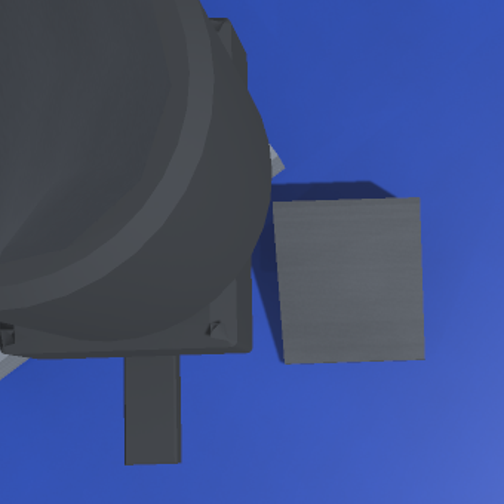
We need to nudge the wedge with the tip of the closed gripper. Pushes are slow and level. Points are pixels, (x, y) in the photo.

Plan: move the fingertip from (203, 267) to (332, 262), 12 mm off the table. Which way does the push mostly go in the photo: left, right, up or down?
right

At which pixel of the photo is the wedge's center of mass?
(351, 264)

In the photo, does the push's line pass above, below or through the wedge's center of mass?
Through it

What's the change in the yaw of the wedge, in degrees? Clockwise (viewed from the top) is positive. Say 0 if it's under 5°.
0
